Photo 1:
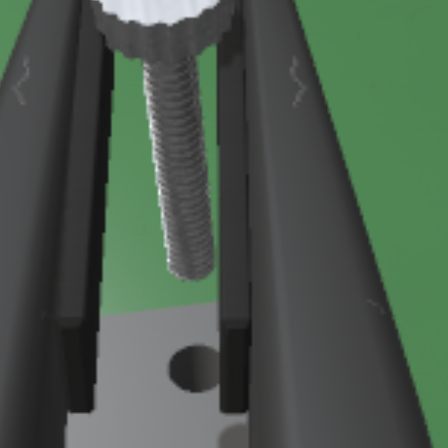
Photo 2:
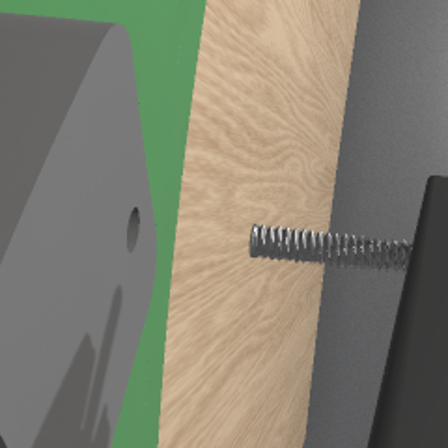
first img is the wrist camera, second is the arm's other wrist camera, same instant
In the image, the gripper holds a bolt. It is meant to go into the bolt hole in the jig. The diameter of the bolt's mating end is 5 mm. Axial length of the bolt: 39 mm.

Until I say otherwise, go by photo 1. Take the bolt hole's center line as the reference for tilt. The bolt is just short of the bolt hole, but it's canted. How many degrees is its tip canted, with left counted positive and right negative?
-2°
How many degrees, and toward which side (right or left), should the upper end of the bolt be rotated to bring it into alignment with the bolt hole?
2° to the right
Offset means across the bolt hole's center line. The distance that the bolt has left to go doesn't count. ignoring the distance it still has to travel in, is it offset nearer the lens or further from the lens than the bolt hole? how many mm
further from the lens, 1 mm
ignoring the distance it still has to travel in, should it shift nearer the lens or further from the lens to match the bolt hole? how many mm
nearer the lens, 1 mm
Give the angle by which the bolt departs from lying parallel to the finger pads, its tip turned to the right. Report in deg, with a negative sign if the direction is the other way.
4
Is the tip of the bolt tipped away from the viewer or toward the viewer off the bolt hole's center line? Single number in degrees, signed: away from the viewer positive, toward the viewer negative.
1
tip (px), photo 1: (192, 264)
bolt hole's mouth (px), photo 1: (197, 368)
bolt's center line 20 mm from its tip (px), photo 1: (177, 131)
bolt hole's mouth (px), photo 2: (133, 230)
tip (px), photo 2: (252, 240)
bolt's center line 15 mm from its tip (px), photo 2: (358, 252)
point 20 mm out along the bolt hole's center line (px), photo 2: (270, 248)
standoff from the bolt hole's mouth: 17 mm
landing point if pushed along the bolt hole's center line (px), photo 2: (135, 224)
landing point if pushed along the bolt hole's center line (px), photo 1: (197, 359)
